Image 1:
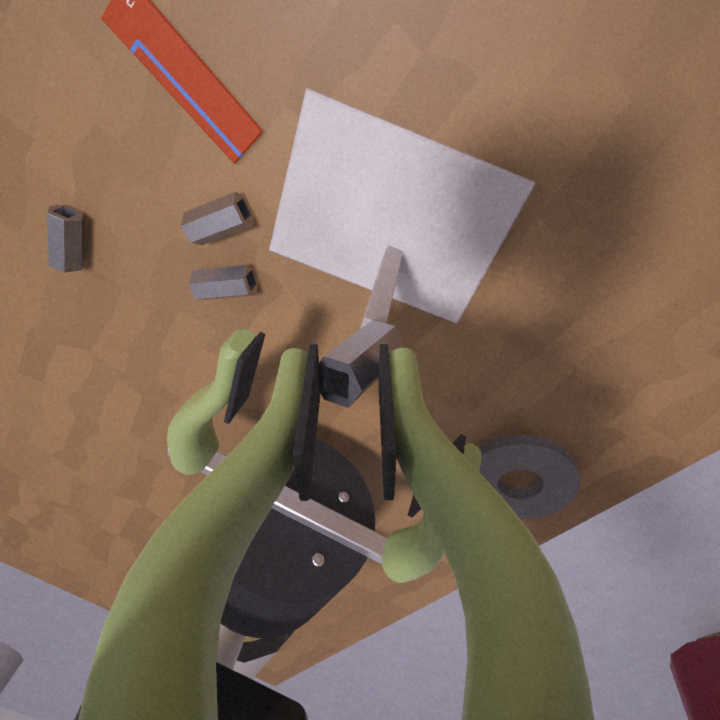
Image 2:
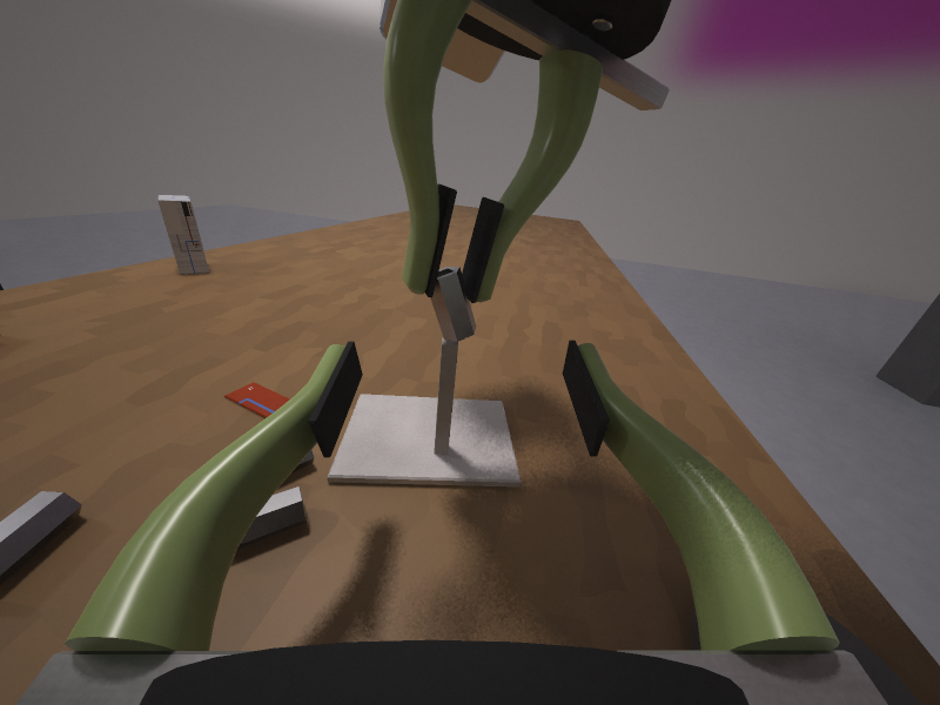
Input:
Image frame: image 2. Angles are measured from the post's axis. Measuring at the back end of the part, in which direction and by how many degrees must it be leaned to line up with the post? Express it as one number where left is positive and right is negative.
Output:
-20°
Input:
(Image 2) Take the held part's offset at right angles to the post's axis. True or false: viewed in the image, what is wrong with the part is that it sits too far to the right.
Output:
True
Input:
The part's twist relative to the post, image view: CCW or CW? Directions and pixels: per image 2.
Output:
CCW
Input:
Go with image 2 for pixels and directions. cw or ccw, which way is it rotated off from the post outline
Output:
ccw
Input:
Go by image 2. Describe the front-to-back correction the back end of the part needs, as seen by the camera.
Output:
Leaning away from the camera
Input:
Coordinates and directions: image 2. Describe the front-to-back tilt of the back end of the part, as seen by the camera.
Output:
Leaning toward the camera
